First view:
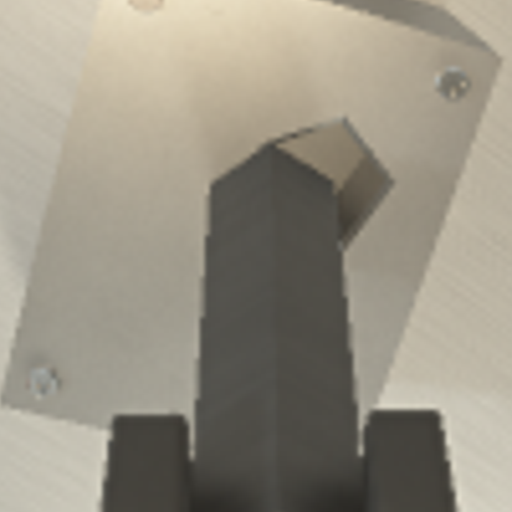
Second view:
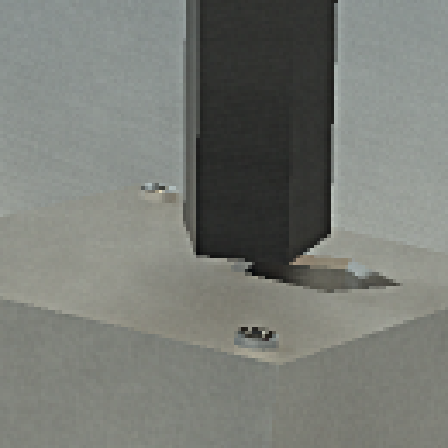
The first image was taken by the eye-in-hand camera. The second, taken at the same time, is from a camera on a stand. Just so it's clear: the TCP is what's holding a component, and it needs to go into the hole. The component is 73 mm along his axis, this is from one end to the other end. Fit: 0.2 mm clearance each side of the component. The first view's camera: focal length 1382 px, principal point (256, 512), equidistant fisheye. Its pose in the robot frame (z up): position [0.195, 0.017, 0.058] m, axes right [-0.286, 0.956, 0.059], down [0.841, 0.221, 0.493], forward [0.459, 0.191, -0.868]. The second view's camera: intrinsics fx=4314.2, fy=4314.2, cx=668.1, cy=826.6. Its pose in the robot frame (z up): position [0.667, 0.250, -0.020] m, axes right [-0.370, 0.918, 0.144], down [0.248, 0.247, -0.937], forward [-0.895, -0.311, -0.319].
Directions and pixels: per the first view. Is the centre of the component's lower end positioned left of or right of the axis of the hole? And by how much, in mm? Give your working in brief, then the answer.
Tip at (272, 200), hole at (321, 185)
Gap along the axis ≈ 3.0 mm
Pushed straight in, it lands at (270, 194)
Its miss has a component of 50.8 px left
Scale that way ≈ 7.46 px/mm
Offset = 50.8 / 7.46 = 6.8 mm
So: Left, 6.8 mm
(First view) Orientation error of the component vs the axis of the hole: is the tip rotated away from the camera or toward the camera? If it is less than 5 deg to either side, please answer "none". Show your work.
Tip at (272, 200)
50 mm back along its center line: (276, 429)
If it were straight, that would be at (307, 345)
The difference has a component of 75.2 px away from the camera
At about 9.02 px/mm, that's 75.2 / 9.02 = 8.3 mm
Its rear end leans asin(8.3 / 50) = 10° that way, so its tip points toward the camera
So: Toward
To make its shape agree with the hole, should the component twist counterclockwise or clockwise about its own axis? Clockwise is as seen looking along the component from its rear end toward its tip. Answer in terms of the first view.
Clockwise
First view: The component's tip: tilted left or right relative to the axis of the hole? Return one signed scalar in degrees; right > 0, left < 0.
6
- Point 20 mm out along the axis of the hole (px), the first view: (338, 230)
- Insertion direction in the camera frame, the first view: [-0.06, -0.49, 0.87]
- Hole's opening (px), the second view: (311, 271)
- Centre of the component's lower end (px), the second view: (252, 237)
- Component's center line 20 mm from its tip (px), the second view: (256, 63)
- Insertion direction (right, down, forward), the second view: [-0.14, 0.94, 0.32]
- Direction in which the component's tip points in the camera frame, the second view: [-0.07, 0.87, 0.49]
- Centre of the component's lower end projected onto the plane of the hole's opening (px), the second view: (249, 263)
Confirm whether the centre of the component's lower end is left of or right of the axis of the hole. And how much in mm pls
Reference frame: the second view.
Left, 6.9 mm
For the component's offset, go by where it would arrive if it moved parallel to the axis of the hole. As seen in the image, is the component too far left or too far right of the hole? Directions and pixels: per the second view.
Too far left
